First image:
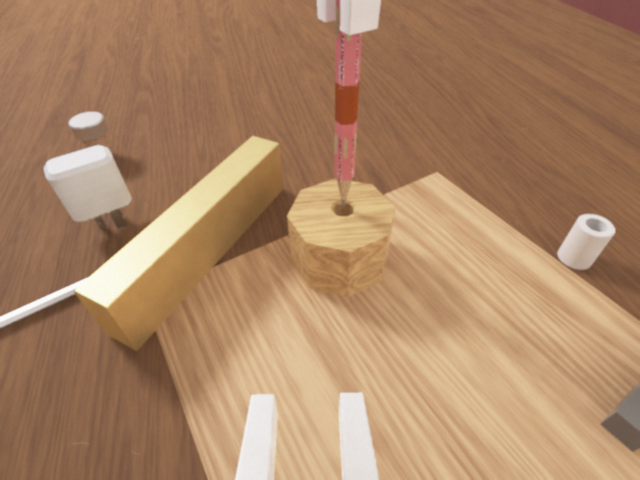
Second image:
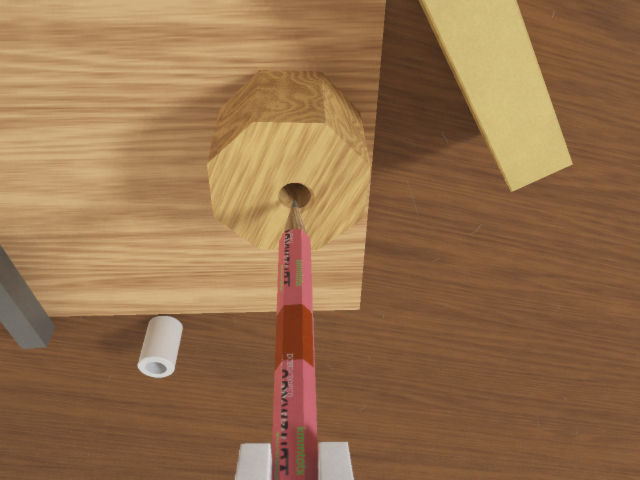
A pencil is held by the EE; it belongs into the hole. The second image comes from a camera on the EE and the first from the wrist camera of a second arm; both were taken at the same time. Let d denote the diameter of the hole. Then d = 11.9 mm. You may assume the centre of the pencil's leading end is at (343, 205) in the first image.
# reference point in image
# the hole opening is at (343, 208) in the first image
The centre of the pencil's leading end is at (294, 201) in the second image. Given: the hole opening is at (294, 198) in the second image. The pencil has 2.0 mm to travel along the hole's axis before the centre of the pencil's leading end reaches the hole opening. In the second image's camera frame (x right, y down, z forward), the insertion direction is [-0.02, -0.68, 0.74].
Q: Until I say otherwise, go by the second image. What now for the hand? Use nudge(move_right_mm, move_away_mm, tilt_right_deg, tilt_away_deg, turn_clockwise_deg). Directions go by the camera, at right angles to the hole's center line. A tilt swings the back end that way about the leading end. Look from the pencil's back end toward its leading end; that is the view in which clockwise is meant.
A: nudge(0.0, 0.1, 0, 0, 0)

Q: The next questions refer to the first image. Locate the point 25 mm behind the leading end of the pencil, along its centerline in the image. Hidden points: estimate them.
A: (344, 168)

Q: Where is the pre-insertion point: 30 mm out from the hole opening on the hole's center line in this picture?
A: (344, 163)

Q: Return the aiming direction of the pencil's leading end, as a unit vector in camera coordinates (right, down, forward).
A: [0.02, 0.70, 0.72]

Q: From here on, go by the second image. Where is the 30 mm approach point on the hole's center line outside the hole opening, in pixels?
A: (294, 255)

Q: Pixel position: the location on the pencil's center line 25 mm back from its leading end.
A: (294, 249)

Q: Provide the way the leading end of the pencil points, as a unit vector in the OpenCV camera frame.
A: [-0.02, -0.68, 0.74]

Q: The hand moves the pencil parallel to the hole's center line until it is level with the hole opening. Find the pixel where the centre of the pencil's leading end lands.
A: (294, 197)

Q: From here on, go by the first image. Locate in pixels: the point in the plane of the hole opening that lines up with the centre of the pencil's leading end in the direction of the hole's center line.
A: (343, 208)
